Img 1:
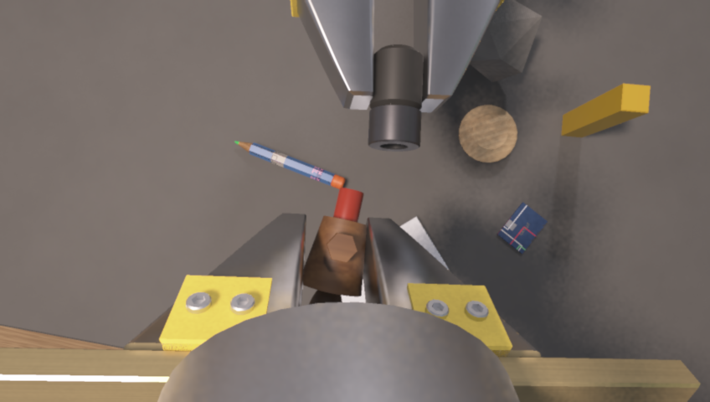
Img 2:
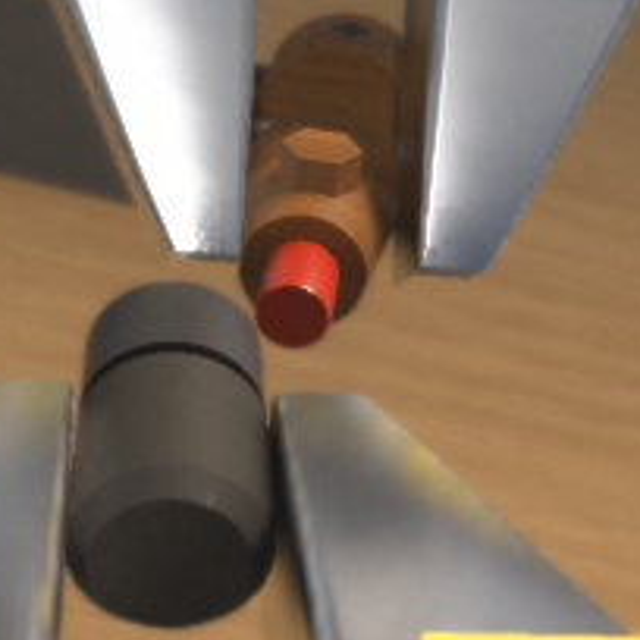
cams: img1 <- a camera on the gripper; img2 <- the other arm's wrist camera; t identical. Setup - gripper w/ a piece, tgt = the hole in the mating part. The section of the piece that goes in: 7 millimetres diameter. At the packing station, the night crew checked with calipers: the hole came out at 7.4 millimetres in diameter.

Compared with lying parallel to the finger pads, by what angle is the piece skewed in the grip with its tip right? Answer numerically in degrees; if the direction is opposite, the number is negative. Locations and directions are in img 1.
10

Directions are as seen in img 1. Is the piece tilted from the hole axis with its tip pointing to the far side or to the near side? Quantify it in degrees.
far side, 1°

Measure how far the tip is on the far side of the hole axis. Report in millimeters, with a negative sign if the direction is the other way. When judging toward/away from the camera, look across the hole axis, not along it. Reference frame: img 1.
1.7

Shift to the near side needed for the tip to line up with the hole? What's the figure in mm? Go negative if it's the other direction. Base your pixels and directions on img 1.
1.7

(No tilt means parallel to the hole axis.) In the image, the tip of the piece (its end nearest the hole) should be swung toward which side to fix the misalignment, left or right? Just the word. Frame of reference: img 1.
left
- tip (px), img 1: (352, 190)
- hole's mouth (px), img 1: (393, 146)
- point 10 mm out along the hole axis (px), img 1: (392, 182)
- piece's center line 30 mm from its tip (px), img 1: (328, 297)
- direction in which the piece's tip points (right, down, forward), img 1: [0.22, -0.97, 0.08]
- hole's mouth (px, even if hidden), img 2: (173, 355)
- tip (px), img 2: (291, 318)
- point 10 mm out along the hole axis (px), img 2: (174, 293)
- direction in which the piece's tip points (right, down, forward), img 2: [-0.12, 0.51, -0.85]
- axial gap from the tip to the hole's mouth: 12.5 mm
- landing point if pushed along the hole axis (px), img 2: (300, 395)
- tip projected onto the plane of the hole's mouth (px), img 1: (354, 146)
